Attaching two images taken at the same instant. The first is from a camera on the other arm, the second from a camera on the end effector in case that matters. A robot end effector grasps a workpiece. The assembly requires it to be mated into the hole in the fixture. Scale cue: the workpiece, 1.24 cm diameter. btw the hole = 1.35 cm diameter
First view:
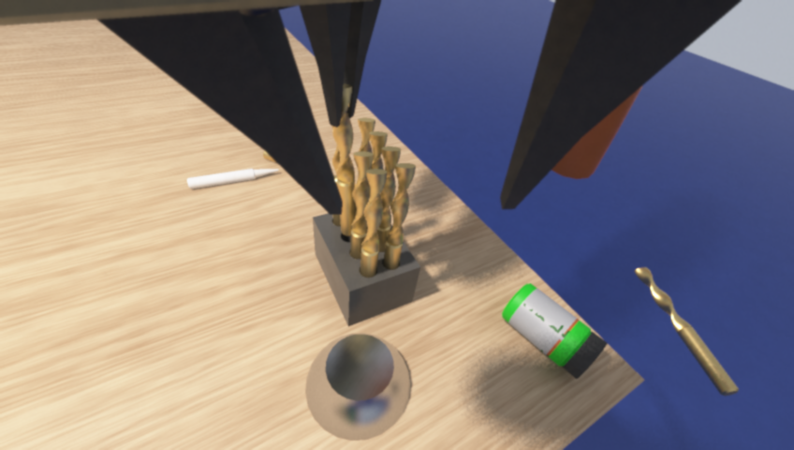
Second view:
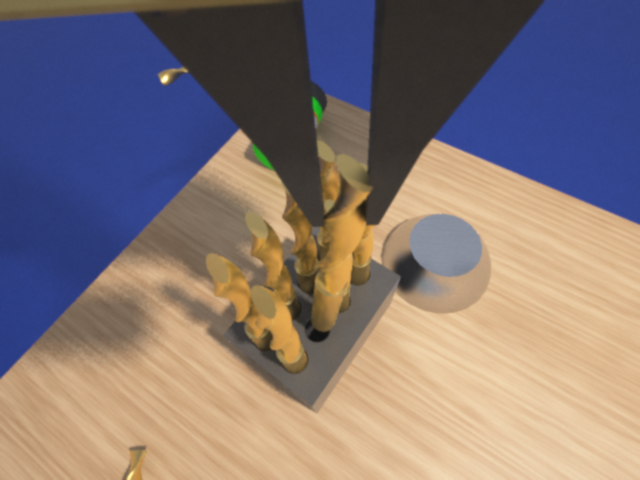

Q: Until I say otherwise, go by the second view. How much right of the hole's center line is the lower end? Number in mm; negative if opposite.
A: 4

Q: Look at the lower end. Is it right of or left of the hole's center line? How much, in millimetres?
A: right, 4 mm

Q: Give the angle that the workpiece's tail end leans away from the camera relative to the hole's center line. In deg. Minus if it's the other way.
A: -1.2

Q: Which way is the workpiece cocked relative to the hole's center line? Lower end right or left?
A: left
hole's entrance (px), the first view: (349, 235)
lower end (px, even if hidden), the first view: (349, 230)
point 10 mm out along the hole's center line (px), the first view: (349, 227)
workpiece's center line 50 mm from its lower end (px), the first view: (346, 183)
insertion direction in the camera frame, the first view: [-0.11, 0.72, 0.69]
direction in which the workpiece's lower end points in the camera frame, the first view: [-0.06, 0.66, 0.75]
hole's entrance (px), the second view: (317, 329)
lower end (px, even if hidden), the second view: (323, 319)
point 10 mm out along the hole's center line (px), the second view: (316, 323)
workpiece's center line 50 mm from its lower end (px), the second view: (330, 284)
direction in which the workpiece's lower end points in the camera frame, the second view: [-0.05, 0.46, 0.88]
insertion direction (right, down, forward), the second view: [0.05, 0.47, 0.88]
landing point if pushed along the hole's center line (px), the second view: (323, 325)
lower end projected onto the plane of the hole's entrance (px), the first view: (348, 239)
